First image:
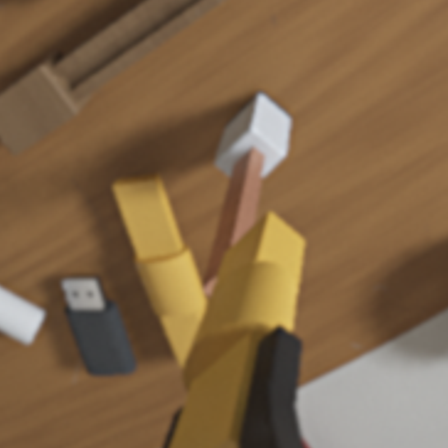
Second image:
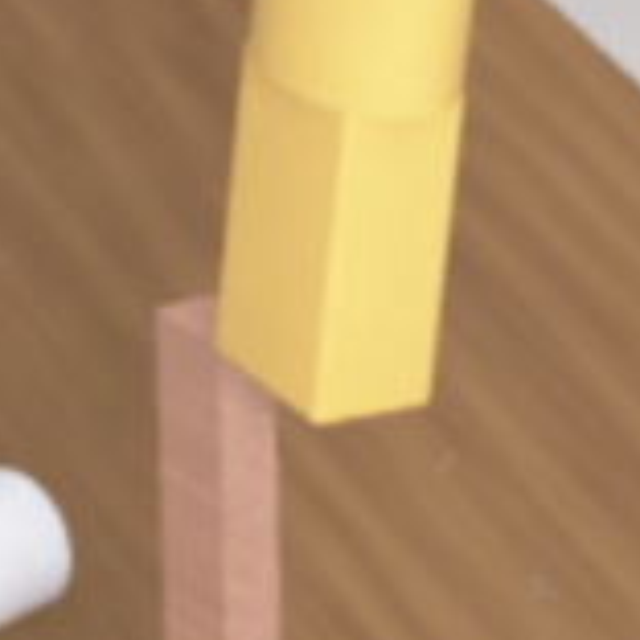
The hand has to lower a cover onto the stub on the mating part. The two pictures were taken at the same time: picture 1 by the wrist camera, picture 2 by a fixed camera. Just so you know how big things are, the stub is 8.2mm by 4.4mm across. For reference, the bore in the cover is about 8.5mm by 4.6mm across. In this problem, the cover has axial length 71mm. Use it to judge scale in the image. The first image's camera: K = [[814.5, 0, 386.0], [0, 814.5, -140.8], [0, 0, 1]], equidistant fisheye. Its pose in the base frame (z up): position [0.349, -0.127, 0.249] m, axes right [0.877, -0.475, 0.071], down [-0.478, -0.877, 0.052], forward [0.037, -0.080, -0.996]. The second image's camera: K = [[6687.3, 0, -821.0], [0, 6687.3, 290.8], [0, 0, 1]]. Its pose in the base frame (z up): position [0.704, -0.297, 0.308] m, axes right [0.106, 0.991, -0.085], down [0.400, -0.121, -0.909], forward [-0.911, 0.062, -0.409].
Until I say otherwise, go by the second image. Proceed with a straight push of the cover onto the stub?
Not yet. Tilt the cover's rear end 6 degrees to the left, pivoting on its leading end. Move the cover 7.2 mm to the left and 11.0 mm further from the camera. Then guide it straight on.
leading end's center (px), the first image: [264, 247]
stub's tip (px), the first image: [222, 284]
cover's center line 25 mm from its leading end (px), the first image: [249, 306]
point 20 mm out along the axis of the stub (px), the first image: [210, 342]
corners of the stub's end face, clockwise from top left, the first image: [201, 289], [227, 266], [244, 279], [218, 302]
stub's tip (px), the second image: [214, 322]
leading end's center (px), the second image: [320, 376]
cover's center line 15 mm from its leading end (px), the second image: [342, 176]
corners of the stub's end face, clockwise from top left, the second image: [156, 309], [209, 294], [273, 335], [219, 350]
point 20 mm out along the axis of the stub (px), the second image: [208, 58]
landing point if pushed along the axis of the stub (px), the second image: [320, 387]
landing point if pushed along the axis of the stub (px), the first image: [264, 244]

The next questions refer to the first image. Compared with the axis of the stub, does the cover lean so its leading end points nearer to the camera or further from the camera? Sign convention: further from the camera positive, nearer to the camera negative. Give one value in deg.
6

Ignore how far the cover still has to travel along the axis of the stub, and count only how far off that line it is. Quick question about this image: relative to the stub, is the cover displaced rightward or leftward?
It's displaced rightward.

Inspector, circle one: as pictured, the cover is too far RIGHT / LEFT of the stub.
Right
